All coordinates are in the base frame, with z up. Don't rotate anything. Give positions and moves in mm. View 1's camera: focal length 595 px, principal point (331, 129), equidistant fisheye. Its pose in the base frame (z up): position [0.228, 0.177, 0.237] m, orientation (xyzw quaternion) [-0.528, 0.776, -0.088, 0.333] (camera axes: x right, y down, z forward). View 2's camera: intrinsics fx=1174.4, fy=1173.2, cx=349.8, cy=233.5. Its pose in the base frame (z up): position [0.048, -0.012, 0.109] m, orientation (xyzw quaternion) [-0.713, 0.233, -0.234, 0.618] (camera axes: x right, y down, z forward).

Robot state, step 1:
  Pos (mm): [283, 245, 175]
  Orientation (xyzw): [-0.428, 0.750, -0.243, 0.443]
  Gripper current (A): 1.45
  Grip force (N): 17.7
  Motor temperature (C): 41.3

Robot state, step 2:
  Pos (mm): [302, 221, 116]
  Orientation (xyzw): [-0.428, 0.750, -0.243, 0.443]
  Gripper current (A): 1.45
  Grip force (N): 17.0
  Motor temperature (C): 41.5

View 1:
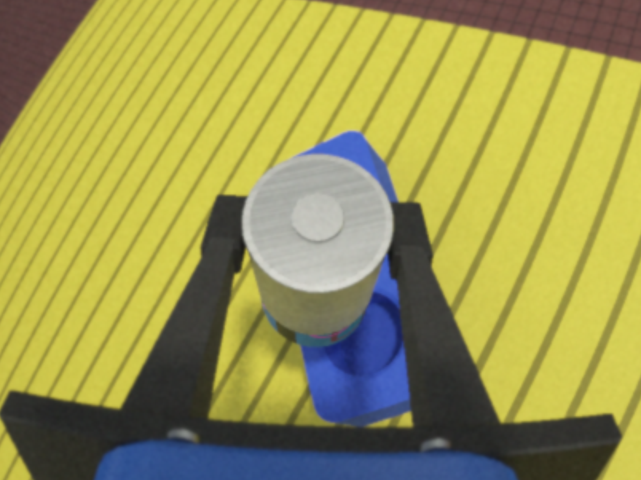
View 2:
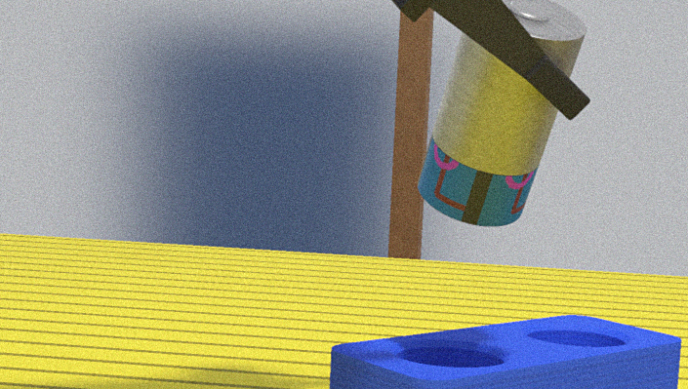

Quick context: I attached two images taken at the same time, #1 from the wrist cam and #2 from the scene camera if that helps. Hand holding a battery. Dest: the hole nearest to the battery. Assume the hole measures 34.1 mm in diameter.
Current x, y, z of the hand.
[302, 221, 116]
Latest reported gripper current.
1.45 A
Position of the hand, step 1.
[283, 245, 175]
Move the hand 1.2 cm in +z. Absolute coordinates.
[302, 221, 128]
